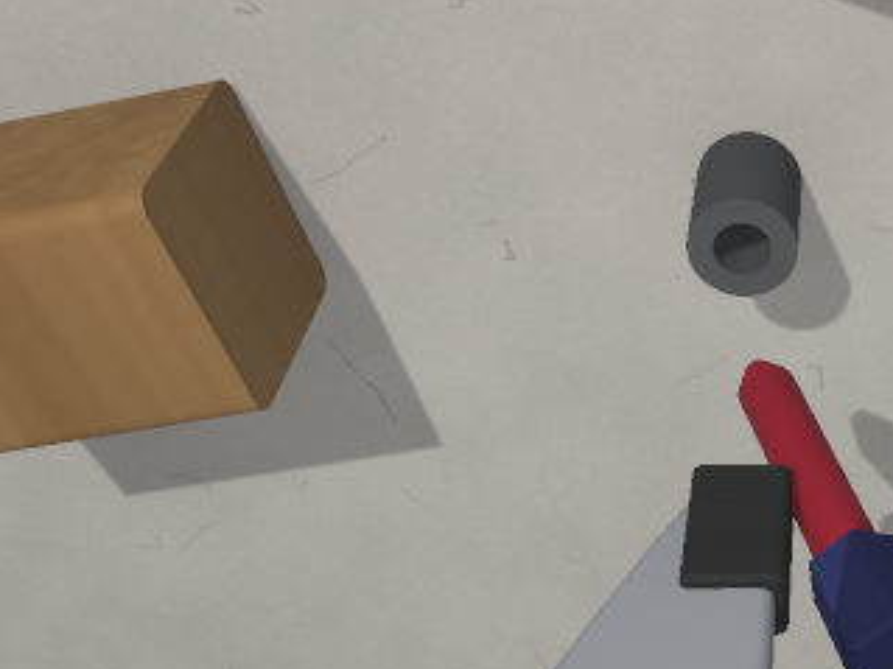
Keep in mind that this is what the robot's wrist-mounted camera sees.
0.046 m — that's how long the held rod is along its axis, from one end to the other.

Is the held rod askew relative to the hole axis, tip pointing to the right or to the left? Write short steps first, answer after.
Tip at [757, 370]
30 mm back along its center line: [843, 543]
If it were straight, that would be at [741, 555]
The difference has a component of 100.1 px to the right
At about 10.49 px/mm, that's 100.1 / 10.49 = 9.5 mm
Its tail end leans asin(9.5 / 30) = 18° that way, so its tip points to the left
=> left
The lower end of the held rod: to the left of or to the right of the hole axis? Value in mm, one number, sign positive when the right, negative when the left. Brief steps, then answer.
Tip at [757, 370], hole at [742, 249]
Gap along the axis ≈ 14.3 mm
Pushed straight in, it lands at [763, 298]
Its miss has a component of 25.3 px to the right
Scale that way ≈ 8.69 px/mm
Offset = 25.3 / 8.69 = 2.9 mm
=> 2.9
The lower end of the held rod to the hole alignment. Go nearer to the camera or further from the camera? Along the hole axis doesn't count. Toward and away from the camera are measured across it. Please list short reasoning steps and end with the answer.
Tip at [757, 370], hole at [742, 249]
Gap along the axis ≈ 14.3 mm
Pushed straight in, it lands at [763, 298]
Its miss has a component of 46.4 px further from the camera
Scale that way ≈ 7.44 px/mm
Offset = 46.4 / 7.44 = 6.2 mm
=> nearer
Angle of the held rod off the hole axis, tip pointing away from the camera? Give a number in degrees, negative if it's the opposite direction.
3
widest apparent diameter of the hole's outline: 59 px
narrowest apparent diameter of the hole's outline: 50 px
